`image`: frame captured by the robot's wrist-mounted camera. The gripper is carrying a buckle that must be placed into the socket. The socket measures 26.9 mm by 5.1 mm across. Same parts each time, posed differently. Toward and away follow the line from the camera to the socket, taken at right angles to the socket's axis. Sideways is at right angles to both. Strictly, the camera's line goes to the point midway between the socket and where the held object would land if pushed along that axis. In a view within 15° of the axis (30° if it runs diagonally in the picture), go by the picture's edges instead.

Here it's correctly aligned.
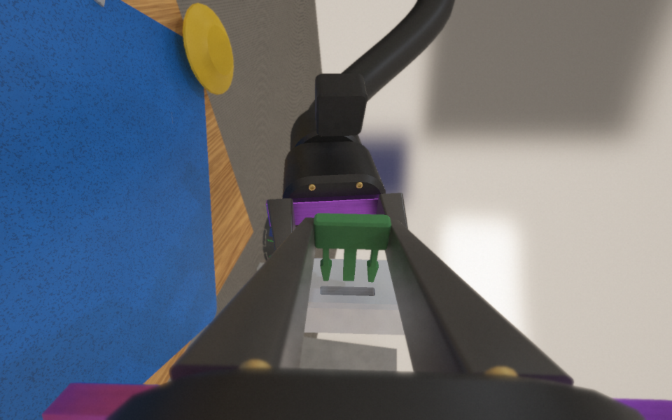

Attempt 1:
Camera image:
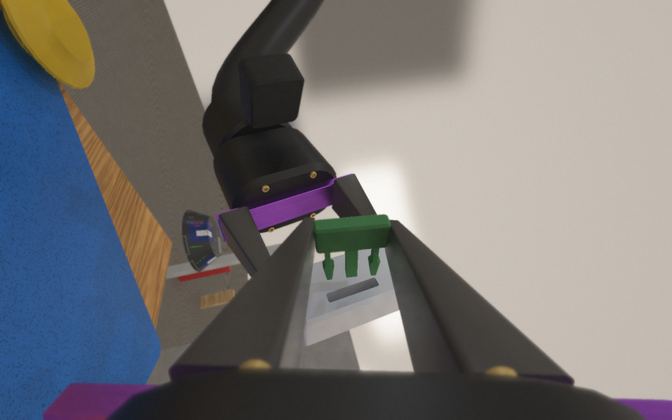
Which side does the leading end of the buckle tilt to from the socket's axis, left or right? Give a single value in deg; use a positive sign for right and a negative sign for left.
5

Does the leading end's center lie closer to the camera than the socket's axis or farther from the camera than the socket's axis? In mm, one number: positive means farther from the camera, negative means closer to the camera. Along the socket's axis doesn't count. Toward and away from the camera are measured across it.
3.1

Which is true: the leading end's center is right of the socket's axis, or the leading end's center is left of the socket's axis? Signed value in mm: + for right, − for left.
-2.2

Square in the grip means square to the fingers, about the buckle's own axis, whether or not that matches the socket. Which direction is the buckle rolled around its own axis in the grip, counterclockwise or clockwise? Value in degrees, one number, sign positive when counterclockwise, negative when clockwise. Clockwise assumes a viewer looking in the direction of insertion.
6

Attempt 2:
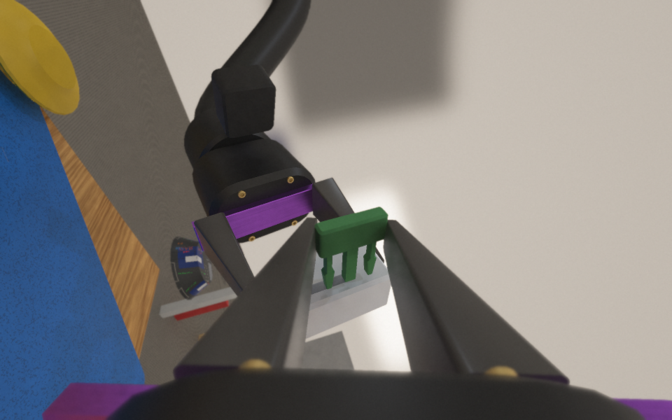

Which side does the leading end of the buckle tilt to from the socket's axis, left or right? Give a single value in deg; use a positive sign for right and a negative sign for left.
0

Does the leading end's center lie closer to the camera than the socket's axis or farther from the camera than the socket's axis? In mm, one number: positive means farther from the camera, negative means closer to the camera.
1.1

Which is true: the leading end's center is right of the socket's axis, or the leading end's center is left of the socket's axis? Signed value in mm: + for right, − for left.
9.4

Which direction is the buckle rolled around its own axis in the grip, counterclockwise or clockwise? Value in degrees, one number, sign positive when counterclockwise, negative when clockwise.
25

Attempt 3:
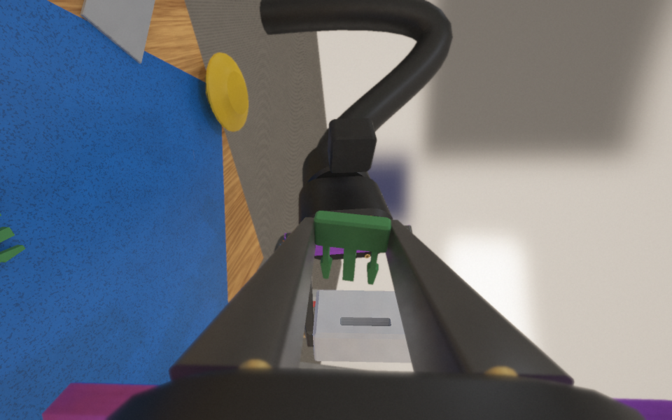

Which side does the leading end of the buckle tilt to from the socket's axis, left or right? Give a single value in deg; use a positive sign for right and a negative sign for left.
-1

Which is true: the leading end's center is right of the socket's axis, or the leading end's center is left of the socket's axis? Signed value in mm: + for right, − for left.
-10.0

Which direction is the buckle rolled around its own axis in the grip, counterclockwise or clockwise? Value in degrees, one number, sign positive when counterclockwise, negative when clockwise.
-7

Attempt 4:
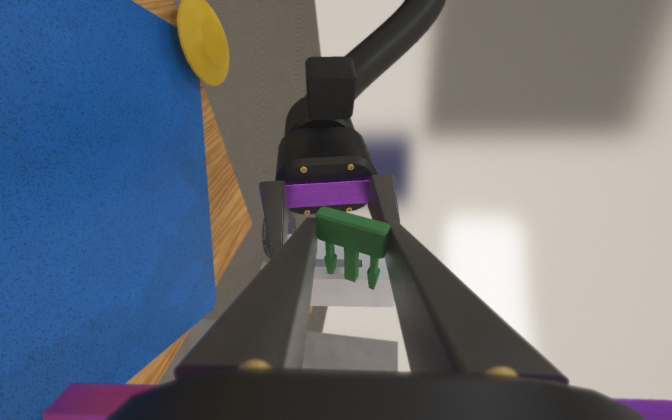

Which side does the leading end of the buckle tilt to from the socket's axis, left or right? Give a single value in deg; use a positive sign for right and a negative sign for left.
2

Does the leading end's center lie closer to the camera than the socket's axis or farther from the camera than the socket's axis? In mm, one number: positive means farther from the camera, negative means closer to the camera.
-9.9

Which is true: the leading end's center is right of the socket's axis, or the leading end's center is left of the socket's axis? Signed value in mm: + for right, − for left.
8.2

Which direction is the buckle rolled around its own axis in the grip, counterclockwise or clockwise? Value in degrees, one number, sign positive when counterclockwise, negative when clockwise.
-24

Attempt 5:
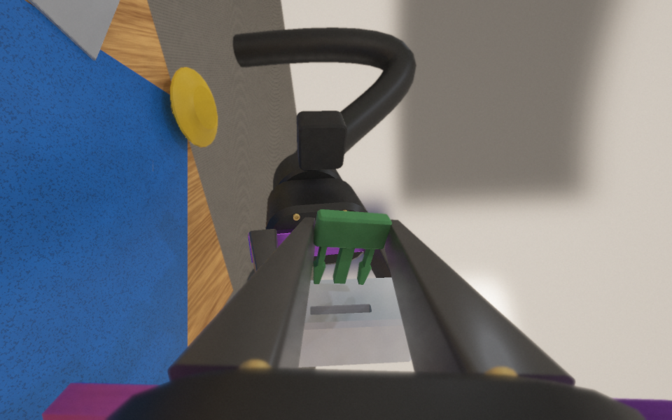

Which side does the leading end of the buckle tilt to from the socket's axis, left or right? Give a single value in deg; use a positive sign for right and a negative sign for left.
-10

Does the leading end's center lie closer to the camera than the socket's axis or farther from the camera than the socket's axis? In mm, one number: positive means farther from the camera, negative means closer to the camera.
10.6

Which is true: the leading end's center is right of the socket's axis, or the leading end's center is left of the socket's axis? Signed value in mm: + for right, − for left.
-1.0

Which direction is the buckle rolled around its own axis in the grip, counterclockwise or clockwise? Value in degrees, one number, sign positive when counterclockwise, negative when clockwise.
10

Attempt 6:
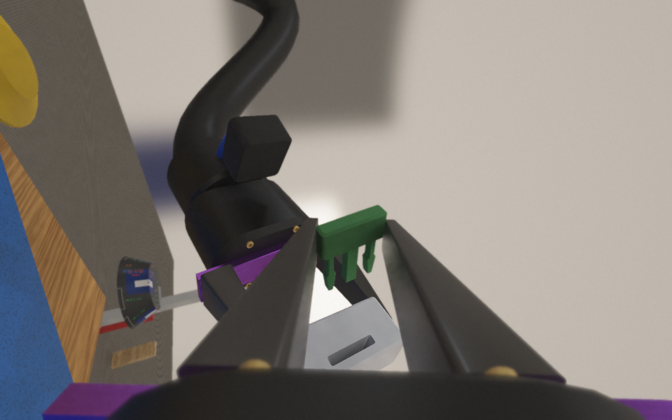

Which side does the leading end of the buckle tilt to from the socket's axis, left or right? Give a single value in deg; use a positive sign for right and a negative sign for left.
9

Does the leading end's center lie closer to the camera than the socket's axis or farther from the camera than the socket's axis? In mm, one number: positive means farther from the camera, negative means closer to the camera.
11.4

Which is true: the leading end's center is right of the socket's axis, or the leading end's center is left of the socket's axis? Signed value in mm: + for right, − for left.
-13.6

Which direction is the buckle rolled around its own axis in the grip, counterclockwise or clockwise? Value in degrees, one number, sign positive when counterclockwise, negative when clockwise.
30

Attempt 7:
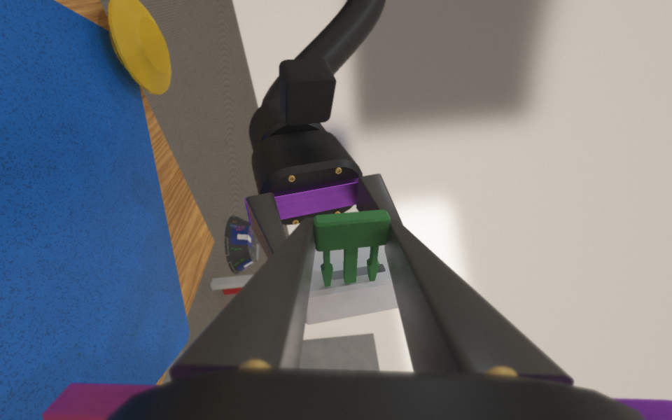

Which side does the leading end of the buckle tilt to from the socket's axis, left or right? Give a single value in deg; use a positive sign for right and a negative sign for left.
1

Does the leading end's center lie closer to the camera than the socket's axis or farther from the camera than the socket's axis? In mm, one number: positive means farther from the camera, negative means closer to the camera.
-7.1

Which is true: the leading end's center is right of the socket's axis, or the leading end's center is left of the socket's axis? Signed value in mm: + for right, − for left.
-3.7

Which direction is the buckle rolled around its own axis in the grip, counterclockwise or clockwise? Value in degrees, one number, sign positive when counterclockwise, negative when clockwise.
10
